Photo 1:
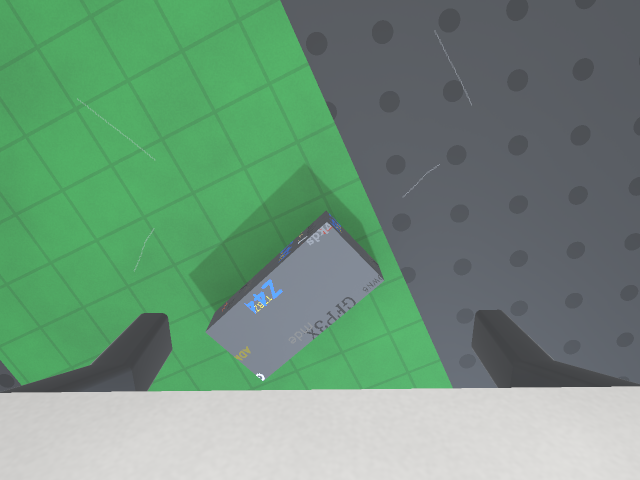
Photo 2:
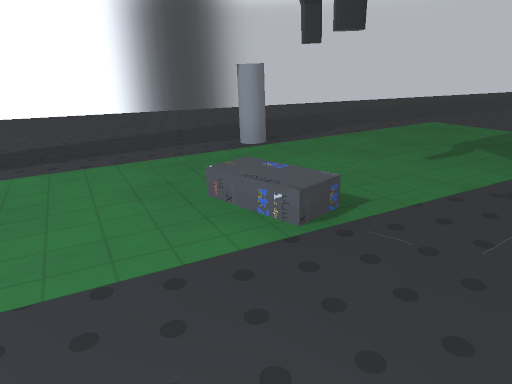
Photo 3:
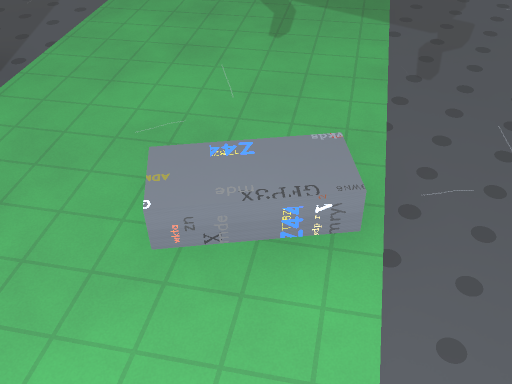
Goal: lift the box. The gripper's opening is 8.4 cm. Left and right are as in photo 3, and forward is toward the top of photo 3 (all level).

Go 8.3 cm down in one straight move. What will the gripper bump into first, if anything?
Nothing
